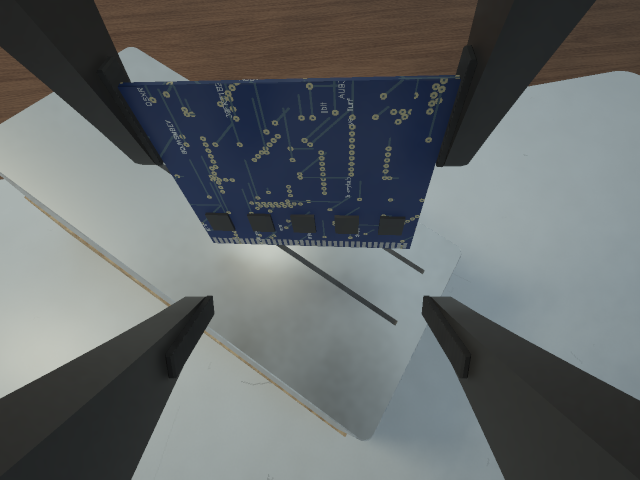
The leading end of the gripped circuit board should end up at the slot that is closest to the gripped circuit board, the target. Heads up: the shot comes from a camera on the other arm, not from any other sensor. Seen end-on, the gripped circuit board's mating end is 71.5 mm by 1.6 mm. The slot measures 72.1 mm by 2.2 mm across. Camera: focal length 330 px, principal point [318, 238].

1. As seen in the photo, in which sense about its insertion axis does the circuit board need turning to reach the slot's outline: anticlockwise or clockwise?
clockwise
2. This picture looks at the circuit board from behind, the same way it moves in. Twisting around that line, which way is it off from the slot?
Counterclockwise.
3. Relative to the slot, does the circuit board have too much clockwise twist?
No.
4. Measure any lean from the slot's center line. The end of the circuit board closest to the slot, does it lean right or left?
It leans right.
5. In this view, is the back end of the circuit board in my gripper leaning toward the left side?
Yes
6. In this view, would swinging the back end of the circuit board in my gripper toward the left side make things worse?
Yes
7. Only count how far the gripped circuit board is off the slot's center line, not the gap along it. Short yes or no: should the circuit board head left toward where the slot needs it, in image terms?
No
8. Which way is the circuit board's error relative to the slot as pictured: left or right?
Left
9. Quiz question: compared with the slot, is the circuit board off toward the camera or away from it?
Away from it
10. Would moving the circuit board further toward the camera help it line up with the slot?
Yes
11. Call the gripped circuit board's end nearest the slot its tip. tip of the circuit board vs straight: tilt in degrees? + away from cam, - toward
-4.8°
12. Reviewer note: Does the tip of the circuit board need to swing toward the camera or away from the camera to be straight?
The tip needs to swing 4.8° away from the camera.
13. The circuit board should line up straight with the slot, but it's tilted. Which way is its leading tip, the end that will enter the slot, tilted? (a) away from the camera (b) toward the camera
b
